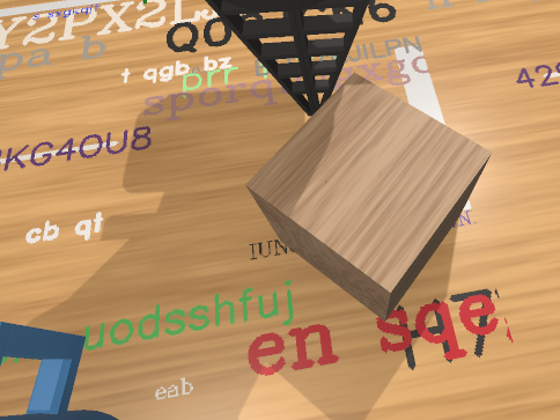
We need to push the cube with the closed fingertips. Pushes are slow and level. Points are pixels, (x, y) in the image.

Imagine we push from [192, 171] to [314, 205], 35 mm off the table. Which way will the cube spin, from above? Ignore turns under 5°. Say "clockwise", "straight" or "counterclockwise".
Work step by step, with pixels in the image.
In the image, it goes mostly right.
The center of mass is at [370, 203].
The push's line passes below the center of mass.
Pushing right, below the center of mass, turns it counterclockwise.
Answer: counterclockwise
